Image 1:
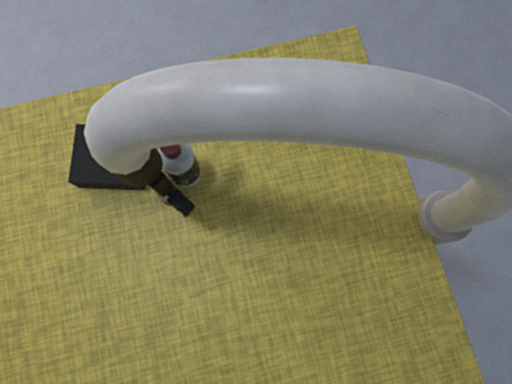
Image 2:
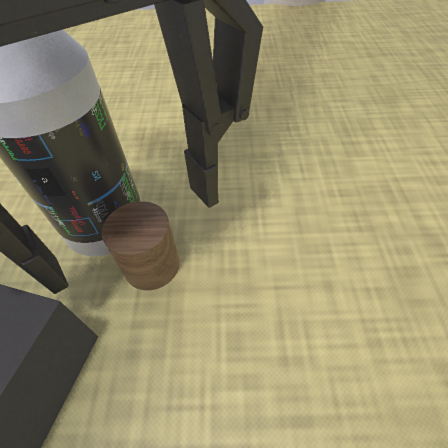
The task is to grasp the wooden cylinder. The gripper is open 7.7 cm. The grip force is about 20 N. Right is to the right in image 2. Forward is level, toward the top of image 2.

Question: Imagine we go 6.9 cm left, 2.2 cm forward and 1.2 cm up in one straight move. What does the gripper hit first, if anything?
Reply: The bottle
